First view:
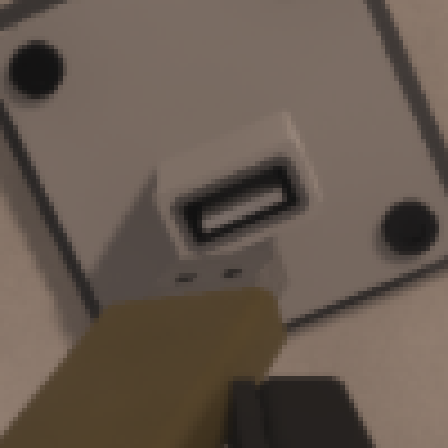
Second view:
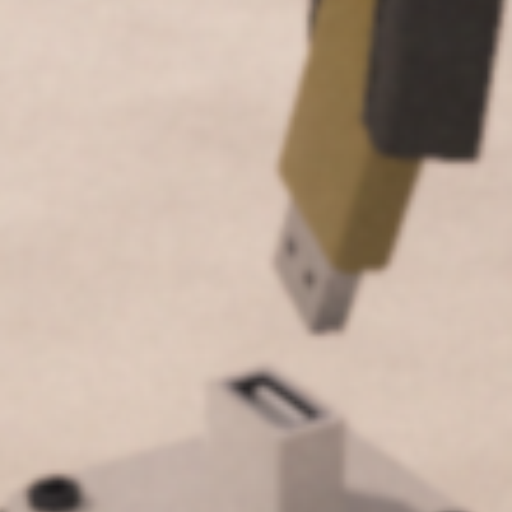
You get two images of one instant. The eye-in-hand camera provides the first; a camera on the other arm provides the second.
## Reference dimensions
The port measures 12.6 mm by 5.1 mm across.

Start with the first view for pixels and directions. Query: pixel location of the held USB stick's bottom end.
(231, 271)
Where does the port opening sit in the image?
(239, 205)
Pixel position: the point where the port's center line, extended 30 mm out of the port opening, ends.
(247, 288)
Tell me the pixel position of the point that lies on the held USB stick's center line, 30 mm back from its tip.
(129, 417)
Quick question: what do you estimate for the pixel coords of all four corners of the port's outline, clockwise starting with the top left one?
(178, 206), (282, 162), (300, 203), (196, 246)
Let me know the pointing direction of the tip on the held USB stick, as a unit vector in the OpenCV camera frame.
[0.38, -0.36, 0.85]
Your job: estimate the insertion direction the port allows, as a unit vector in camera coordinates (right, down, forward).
[0.06, -0.22, 0.97]
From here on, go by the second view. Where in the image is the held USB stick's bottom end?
(307, 298)
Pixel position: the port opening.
(274, 399)
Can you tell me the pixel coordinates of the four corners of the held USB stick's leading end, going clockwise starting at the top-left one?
(269, 265), (305, 261), (345, 332), (309, 337)
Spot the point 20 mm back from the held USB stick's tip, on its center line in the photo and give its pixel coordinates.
(348, 161)
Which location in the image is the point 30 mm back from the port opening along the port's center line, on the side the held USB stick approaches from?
(274, 155)
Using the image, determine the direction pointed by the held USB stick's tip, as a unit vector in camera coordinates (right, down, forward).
[-0.23, 0.65, 0.72]
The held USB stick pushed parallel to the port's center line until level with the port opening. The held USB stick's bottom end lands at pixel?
(306, 401)
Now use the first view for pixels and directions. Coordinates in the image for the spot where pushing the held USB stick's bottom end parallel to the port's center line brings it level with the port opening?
(229, 236)
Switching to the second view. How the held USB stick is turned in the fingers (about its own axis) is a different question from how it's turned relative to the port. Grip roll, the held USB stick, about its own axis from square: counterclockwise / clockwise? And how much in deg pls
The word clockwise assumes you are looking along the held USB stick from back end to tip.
Counterclockwise, 18.3°
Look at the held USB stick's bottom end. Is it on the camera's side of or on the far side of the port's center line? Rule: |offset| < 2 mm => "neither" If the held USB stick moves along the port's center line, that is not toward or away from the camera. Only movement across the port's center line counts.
neither
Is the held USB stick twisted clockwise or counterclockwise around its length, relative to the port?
Clockwise
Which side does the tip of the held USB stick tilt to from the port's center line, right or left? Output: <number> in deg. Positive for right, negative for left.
-12.2
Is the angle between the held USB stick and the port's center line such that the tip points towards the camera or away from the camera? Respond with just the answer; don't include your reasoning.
Away
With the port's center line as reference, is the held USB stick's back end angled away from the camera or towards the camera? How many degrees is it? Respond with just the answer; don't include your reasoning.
Towards, 17.4°
